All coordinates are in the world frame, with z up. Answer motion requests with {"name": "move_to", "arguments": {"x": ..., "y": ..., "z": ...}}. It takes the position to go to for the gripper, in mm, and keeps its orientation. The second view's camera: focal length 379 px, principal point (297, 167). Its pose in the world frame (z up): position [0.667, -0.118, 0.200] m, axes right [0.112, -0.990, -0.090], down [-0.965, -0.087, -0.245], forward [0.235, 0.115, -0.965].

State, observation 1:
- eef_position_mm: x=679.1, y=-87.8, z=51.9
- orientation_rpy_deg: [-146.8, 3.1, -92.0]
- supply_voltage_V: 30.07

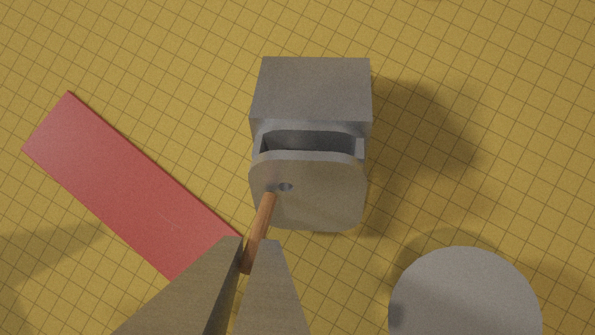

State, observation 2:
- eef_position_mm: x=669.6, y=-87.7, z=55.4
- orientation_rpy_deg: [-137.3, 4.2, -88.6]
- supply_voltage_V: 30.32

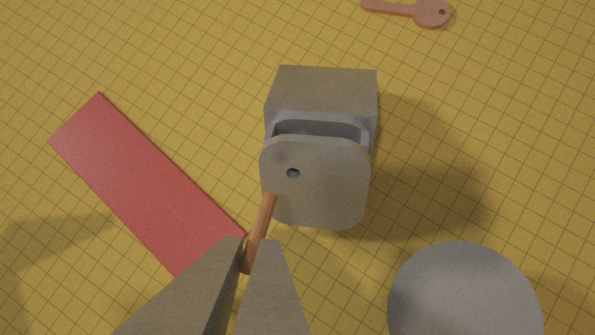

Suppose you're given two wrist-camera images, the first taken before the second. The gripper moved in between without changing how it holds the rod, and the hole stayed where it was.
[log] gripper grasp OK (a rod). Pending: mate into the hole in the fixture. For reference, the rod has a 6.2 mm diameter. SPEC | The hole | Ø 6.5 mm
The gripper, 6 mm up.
{"name": "move_to", "arguments": {"x": 669.6, "y": -87.7, "z": 61.4}}
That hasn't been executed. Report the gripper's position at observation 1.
x=679.1, y=-87.8, z=51.9
